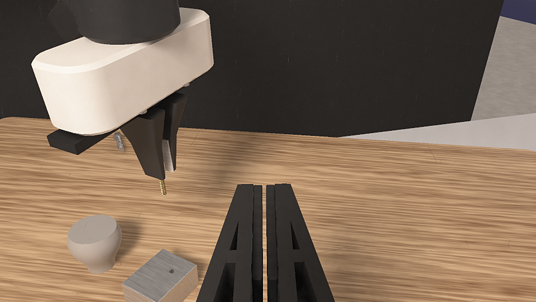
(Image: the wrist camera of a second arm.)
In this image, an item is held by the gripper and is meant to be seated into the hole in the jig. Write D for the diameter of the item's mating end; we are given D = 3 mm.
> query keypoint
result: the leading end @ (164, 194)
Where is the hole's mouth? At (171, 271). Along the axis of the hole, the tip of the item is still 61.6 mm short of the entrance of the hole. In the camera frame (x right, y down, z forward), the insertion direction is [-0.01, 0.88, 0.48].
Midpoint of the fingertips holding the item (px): (160, 172)
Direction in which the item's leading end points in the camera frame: [0.02, 0.84, 0.54]
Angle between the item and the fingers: 0 degrees
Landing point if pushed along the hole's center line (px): (174, 269)
